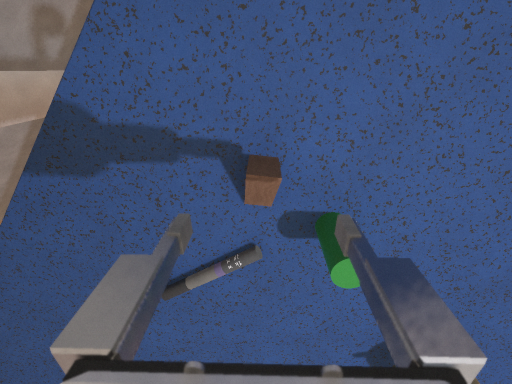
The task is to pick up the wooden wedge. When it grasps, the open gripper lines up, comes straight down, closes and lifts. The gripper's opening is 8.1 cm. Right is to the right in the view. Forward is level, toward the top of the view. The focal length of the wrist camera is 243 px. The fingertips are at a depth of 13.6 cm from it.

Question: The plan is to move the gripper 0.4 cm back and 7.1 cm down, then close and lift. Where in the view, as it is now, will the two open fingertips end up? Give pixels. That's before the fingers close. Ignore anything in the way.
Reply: (215, 179) and (312, 179)

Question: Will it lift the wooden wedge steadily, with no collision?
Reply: Yes
